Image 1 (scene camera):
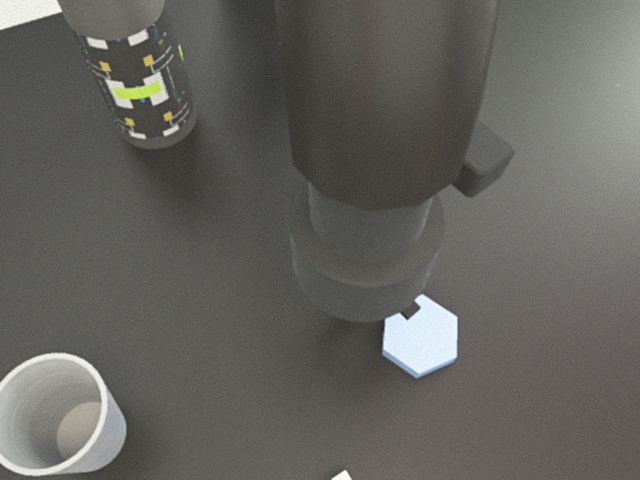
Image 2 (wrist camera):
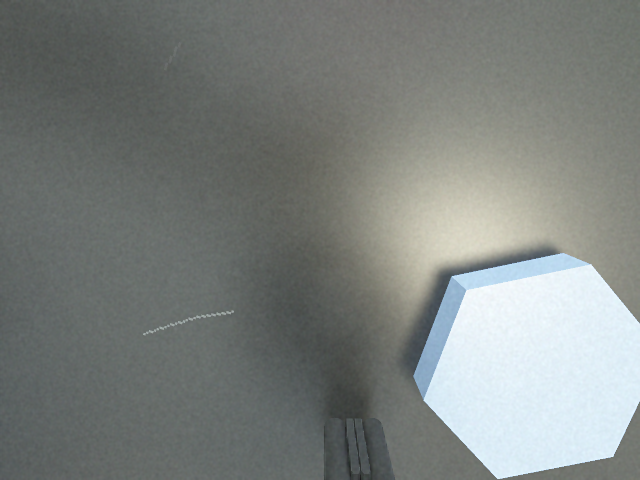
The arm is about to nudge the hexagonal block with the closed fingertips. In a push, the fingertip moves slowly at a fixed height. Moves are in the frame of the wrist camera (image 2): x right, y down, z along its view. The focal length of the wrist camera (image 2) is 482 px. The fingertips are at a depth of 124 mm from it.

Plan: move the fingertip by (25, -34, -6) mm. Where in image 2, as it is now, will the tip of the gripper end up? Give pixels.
(457, 320)

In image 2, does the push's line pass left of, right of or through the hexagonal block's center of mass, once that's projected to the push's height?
Left of it

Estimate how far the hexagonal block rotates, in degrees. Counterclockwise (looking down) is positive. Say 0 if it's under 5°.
-33
